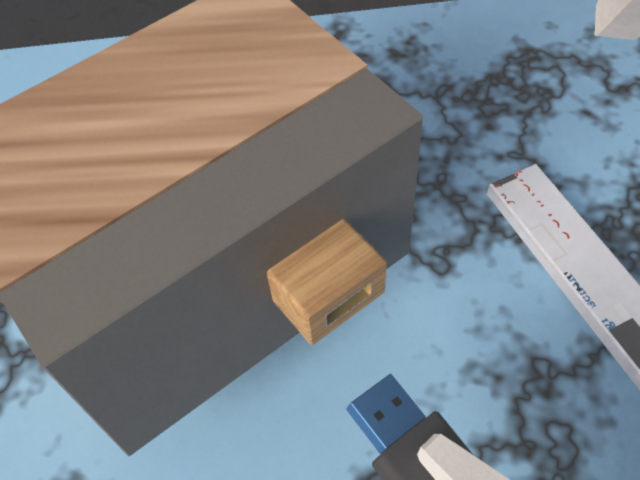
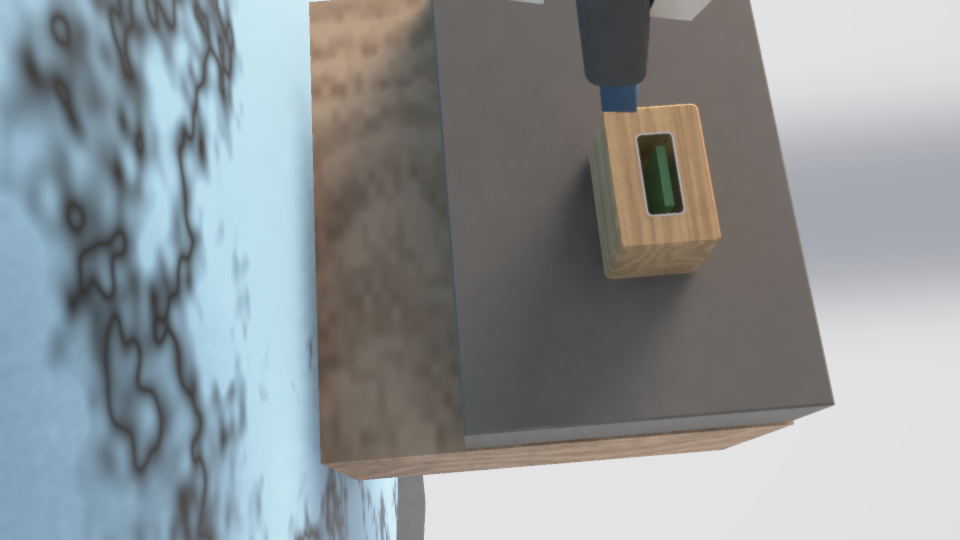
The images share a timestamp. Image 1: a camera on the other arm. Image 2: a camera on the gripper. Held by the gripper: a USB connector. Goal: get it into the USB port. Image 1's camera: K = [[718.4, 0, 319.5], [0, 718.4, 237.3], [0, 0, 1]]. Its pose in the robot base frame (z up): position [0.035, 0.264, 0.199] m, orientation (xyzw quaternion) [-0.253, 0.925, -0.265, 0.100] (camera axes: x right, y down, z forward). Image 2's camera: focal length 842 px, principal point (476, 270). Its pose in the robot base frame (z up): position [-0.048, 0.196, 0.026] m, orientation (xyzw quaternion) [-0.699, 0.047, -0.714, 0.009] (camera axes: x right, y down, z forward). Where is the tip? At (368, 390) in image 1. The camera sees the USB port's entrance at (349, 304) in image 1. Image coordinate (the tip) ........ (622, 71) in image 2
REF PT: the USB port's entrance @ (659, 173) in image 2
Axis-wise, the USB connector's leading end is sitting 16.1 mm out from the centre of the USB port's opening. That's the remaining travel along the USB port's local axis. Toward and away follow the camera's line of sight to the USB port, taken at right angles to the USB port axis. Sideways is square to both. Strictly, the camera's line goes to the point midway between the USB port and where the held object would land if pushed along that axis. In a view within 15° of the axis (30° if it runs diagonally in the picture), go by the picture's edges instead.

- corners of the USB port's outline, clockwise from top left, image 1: (326, 315), (370, 282), (370, 293), (327, 325)
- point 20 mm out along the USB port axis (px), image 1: (409, 369)
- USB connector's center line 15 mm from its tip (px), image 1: (412, 447)
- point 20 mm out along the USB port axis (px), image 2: (692, 106)
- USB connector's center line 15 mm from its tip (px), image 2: (619, 4)
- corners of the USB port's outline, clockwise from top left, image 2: (636, 135), (670, 133), (684, 212), (648, 215)
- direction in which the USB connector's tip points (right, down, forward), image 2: [0.18, 0.29, 0.94]
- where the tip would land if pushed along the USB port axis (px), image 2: (605, 128)
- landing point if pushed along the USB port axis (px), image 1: (322, 338)
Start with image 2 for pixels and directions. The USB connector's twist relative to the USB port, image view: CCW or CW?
CW
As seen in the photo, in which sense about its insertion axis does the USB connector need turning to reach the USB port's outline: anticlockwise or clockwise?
anticlockwise
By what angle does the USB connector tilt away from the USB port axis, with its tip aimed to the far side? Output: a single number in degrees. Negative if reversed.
4
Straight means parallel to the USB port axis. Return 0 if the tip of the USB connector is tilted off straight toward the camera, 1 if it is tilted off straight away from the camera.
1
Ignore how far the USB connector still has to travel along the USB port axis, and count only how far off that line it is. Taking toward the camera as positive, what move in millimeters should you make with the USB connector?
4 mm
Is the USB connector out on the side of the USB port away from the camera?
Yes
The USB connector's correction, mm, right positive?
10 mm
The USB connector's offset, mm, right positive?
-10 mm
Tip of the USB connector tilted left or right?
Right
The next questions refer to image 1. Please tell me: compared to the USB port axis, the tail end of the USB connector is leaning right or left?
left
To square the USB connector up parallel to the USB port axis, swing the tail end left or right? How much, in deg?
right, 3°
